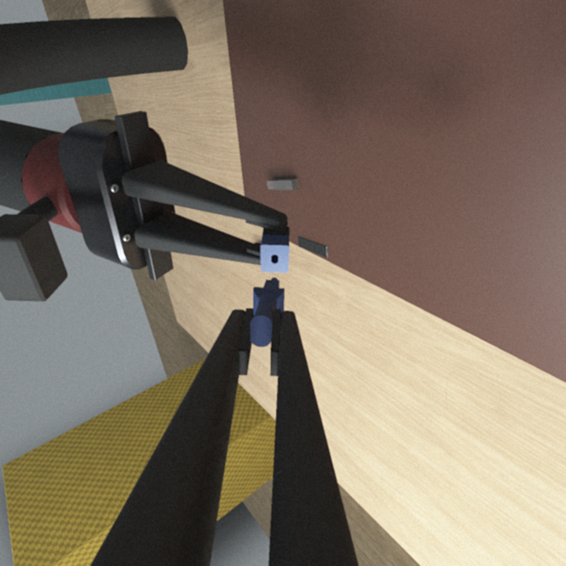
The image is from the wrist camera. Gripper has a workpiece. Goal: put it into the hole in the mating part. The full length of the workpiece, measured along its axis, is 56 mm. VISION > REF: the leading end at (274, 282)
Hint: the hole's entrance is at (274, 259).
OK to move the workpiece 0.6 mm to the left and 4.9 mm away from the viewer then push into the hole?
No. Swing the workpiece's rear end 3° to the right and 18° away from the viewer, pivoting on its leading end. Then make that move, and guide it straight in.
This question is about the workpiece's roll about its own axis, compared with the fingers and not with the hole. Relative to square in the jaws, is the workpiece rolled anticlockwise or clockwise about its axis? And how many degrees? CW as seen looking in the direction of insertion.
Hard to tell from this view: probably between 14° clockwise and 15° anticlockwise. I'd look again from closer, or from another side.
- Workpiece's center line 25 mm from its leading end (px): (269, 299)
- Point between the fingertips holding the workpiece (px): (263, 320)
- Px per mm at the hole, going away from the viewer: 1.6
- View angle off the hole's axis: 31°
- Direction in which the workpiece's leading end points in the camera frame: [0.05, -0.28, 0.96]
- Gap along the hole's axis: 28.8 mm
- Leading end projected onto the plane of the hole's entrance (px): (276, 251)
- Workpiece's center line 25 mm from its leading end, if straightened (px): (271, 317)
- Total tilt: 18°
